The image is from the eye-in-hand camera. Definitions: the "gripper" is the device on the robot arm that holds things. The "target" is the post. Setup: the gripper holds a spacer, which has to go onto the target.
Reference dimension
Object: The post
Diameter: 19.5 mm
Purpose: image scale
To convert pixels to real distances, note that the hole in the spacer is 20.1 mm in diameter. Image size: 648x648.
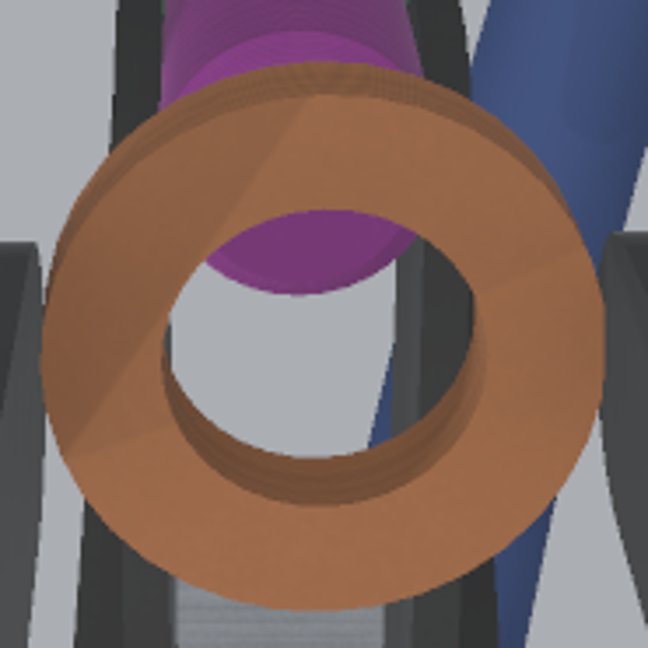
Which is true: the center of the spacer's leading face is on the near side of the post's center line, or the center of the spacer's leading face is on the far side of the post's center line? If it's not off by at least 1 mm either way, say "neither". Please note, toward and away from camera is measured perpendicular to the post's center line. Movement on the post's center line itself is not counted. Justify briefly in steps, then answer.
Leading end at x=318, y=315, post at x=300, y=177
Gap along the axis ≈ 9.8 mm
Pushed straight on, it lands at x=310, y=245
Its miss has a component of 68.9 px to the far side
Scale that way ≈ 13.66 px/mm
Offset = 68.9 / 13.66 = 5.0 mm
So: Far side
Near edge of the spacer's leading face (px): x=291, y=61
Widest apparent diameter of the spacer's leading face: 546 px
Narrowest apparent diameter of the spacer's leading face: 495 px
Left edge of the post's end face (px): x=187, y=188
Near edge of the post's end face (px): x=289, y=70
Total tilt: 1 deg
